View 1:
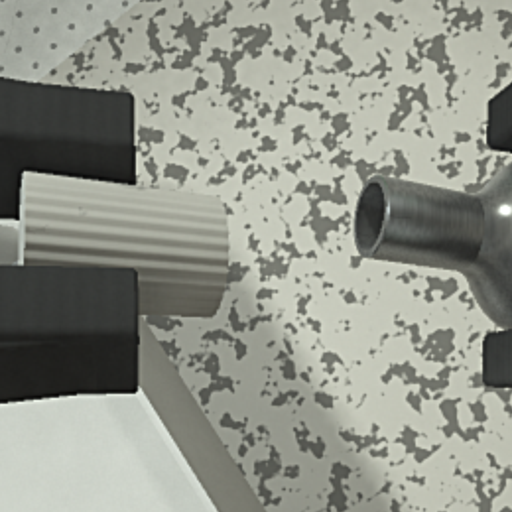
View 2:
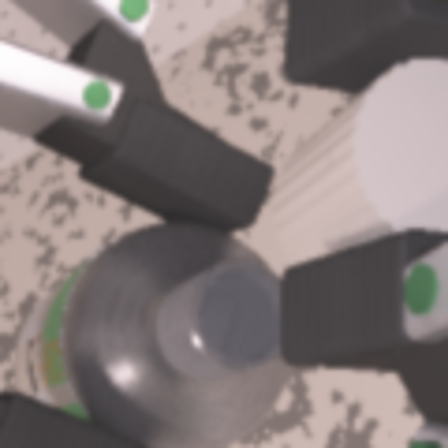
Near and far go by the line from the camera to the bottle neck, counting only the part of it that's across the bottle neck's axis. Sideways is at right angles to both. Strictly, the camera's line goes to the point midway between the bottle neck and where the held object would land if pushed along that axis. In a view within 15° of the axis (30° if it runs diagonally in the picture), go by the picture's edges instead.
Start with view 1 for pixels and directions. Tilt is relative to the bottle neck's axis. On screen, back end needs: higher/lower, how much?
Higher, 2.3°

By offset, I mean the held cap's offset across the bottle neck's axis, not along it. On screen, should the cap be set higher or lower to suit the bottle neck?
higher

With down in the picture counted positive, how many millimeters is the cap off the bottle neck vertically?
10.9 mm
